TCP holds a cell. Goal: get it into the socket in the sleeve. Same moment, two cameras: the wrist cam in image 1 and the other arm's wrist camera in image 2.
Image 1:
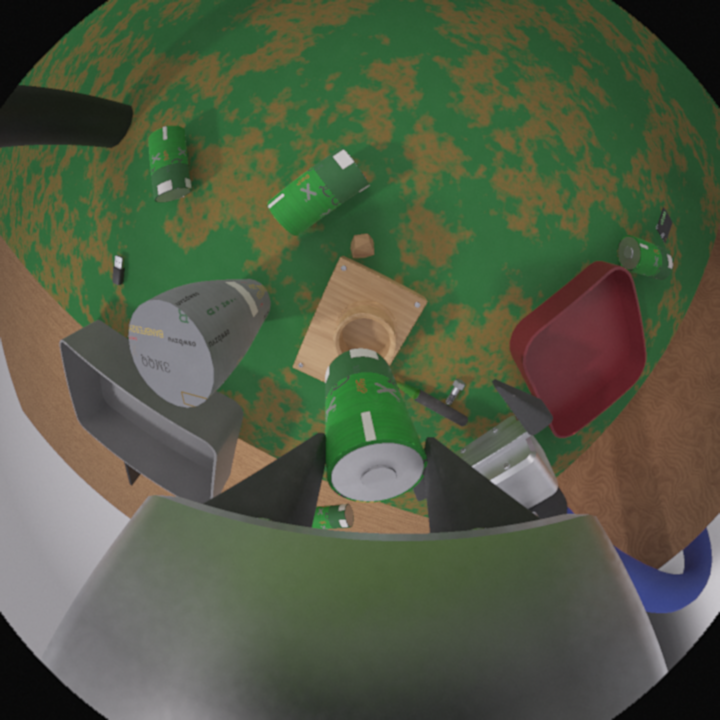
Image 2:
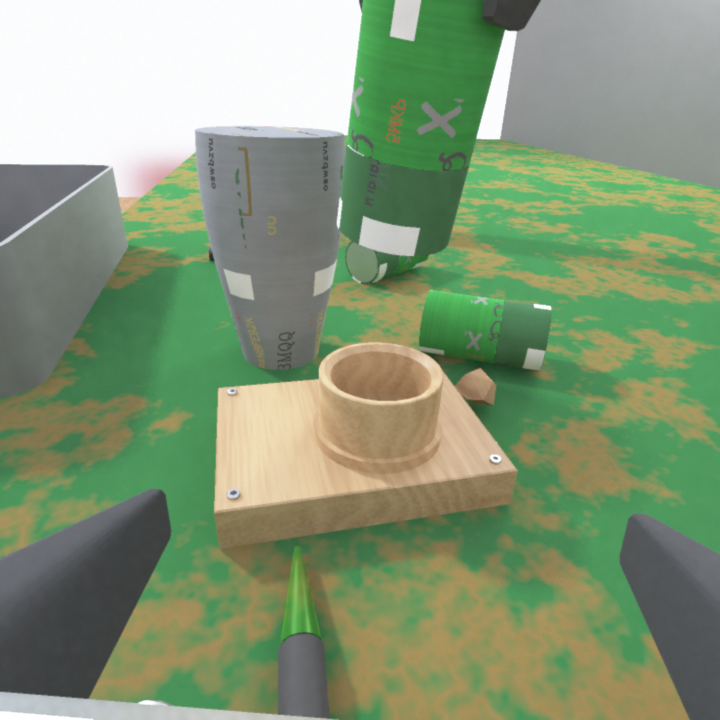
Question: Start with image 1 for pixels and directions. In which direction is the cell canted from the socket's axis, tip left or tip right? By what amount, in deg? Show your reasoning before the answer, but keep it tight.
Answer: Tip at (358, 378)
50 mm back along its center line: (373, 451)
If it were straight, that would be at (346, 450)
The difference has a component of 26.4 px right
At about 2.88 px/mm, that's 26.4 / 2.88 = 9.2 mm
Its rear end leans asin(9.2 / 50) = 11° that way, so its tip points left
So: Left, 11°
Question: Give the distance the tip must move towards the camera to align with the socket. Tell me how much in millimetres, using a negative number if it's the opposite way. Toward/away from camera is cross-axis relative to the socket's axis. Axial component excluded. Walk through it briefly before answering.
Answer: Image 1: tip at (358, 378), socket at (364, 344)
Image 2: tip at (393, 231), socket at (381, 369)
Let g be the gap along the axis, d the offset away from image 1's camera, and s the offset to the right in image 1
s ≈ -0.1 mm
In image 1 it looks 17.3 mm out along the axis: 0.4 g + 0.92 d = 17.3
In image 2 it looks 40.5 mm out along the axis: 0.87 g - 0.28 d - 0.4 s = 40.5
Solving: g = 46.1 mm, d = -1.2 mm
So: -1.2
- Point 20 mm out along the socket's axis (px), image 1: (362, 357)
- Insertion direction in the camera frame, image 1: [0.08, -0.44, 0.89]
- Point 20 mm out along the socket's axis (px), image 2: (384, 314)
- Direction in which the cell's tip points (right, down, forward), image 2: [-0.14, 0.79, 0.60]
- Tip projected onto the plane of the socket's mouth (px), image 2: (383, 368)
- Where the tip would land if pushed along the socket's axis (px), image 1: (364, 342)
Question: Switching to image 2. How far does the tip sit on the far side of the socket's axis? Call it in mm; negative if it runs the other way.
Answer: 0.7
